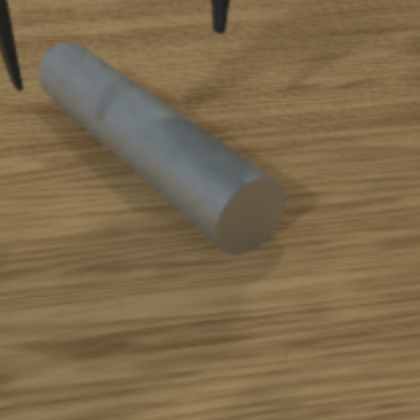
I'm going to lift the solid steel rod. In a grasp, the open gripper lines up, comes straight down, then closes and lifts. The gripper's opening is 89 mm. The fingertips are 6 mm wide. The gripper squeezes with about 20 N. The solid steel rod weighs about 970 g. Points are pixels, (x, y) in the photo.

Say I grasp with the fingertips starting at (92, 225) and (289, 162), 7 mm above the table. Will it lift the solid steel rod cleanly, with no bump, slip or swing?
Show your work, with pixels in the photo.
Way in: clear.
The fingers overlap it by 25 mm from their tips.
Width at the pads: 32 mm
Once gripped, the pads press on it about 5° from head-on.
Weight: about 970 g
Center of mass: (141, 129), 44 mm horizontally from the middle of where it's gripped
That's more twist than the pads can resist.
Answer: No
